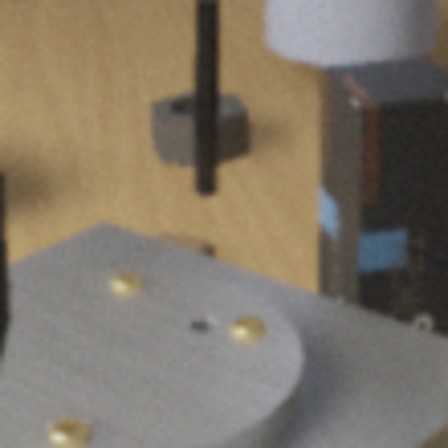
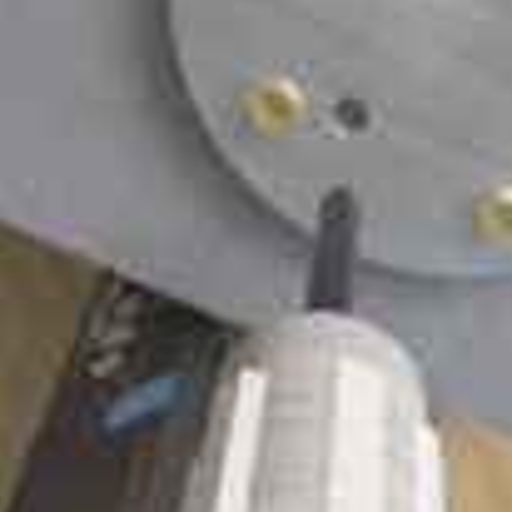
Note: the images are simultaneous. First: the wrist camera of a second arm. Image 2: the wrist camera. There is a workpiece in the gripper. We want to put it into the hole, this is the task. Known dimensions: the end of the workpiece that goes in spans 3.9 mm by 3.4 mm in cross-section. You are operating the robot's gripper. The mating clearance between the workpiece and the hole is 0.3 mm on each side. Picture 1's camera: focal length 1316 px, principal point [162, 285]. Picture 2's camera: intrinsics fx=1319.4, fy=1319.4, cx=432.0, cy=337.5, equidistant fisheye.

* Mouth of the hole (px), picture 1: [203, 325]
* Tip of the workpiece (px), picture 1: [205, 193]
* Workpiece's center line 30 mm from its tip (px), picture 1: [207, 9]
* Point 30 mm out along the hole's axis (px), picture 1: [198, 158]
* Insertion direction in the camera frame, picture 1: [0.04, 0.90, 0.44]
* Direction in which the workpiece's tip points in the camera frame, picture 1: [0.01, 0.91, 0.41]
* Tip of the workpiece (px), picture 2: [339, 203]
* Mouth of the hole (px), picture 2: [348, 115]
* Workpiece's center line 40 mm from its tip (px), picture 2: [316, 440]
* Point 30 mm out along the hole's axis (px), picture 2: [345, 215]
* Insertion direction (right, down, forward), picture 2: [-0.05, -0.45, 0.89]
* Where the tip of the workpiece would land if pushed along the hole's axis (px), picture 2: [342, 127]
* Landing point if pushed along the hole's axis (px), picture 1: [209, 321]
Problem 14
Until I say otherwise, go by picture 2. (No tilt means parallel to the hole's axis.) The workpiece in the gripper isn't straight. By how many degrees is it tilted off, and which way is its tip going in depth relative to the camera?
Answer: 2°, tip toward the camera
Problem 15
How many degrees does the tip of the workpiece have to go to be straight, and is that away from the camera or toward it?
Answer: 2°, away from the camera
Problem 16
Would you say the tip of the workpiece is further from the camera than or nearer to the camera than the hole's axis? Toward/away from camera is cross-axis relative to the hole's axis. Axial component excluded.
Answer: Further
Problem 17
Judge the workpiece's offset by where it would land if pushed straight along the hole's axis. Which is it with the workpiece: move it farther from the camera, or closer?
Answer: Move it closer to the camera, 1.4 mm.
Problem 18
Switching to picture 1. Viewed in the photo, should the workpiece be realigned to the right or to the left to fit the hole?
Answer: Left
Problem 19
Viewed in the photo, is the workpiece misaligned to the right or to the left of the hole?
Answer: Right
